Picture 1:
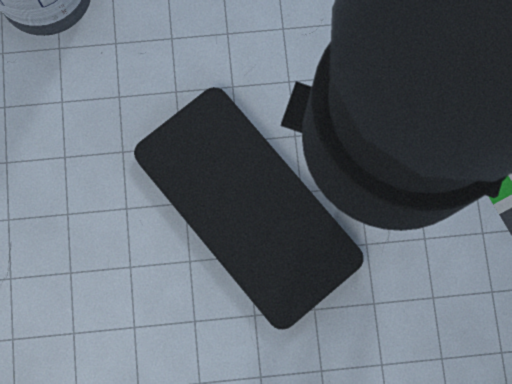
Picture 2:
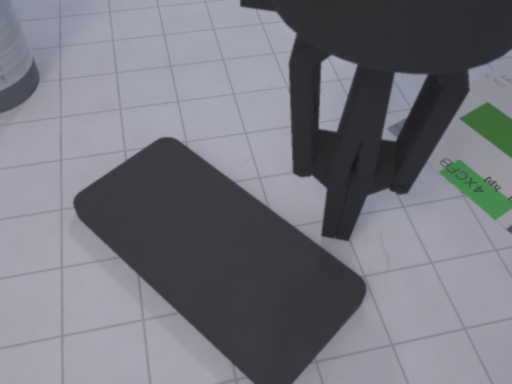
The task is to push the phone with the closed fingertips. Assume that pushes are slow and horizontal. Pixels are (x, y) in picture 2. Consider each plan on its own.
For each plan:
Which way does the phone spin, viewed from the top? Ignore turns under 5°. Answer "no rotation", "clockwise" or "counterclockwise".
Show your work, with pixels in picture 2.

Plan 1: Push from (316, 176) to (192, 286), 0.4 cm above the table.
Center of mass: (212, 246)
Looking along the push, its line passes 0.8 cm left of the center of mass.
Pushing on the left turns it clockwise.
Answer: clockwise

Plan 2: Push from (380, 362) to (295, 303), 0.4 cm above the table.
Center of mass: (212, 246)
The line of the push goes through the center of mass.
That leaves almost no lever to turn it.
Answer: no rotation
